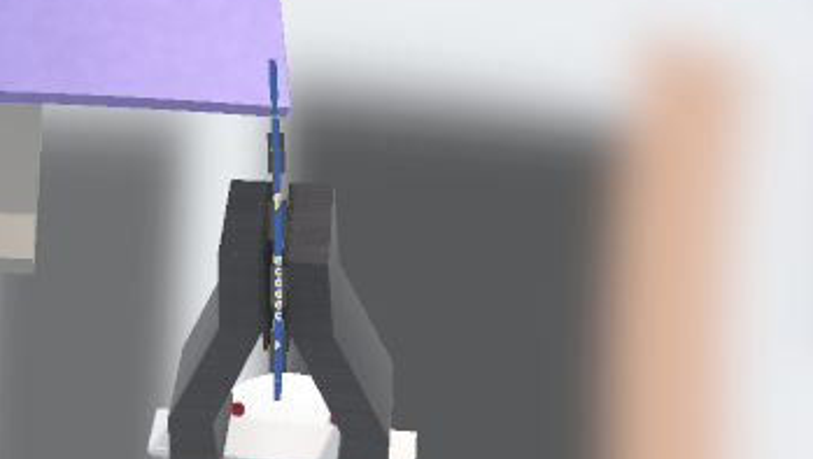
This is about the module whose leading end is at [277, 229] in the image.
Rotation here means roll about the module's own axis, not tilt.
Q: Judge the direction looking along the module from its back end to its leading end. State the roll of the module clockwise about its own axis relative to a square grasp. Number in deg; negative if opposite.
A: +4
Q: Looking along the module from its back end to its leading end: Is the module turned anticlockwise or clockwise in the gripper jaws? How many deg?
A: Clockwise, 4 deg
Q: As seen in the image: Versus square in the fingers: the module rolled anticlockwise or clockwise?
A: Anticlockwise
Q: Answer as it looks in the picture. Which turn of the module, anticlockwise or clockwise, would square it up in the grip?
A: Clockwise
